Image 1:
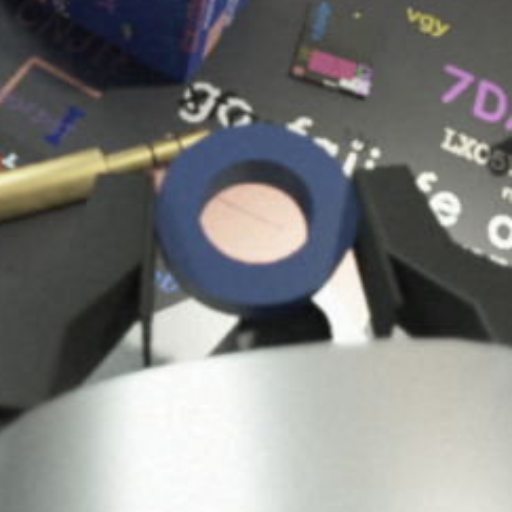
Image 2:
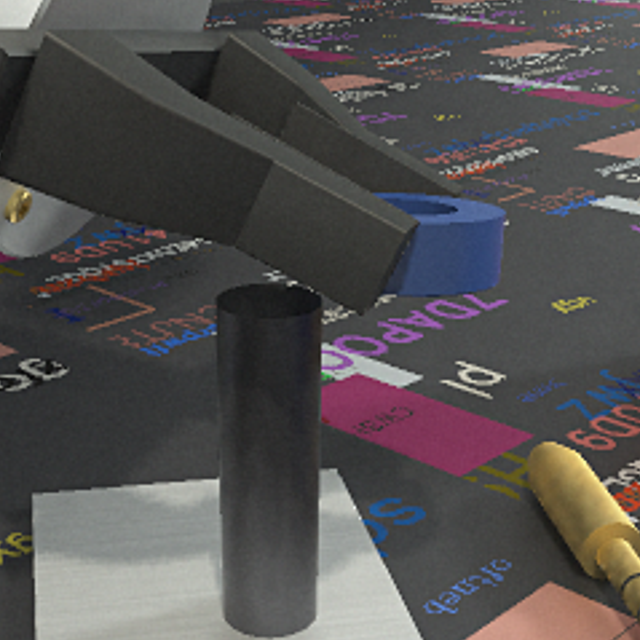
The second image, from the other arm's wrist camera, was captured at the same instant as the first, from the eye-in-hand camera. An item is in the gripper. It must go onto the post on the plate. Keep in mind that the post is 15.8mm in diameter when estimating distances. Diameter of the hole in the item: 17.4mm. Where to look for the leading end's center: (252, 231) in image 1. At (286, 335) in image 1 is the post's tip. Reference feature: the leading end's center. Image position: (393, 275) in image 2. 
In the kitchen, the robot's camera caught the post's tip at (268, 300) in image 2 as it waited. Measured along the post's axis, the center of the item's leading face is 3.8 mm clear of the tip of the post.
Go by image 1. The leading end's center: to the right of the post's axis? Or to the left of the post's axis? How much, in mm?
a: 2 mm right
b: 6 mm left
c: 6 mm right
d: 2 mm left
b
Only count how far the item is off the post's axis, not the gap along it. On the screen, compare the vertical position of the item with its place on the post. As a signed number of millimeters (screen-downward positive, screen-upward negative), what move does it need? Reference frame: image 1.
+17 mm
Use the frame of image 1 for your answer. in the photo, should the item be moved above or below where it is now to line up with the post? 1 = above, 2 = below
2
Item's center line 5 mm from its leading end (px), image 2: (395, 241)
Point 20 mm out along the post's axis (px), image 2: (268, 163)
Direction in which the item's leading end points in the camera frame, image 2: [-0.04, 0.93, 0.35]
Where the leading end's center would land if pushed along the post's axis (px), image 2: (392, 300)
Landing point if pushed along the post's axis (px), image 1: (247, 238)
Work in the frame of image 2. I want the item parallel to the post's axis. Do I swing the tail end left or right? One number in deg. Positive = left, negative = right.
1.2
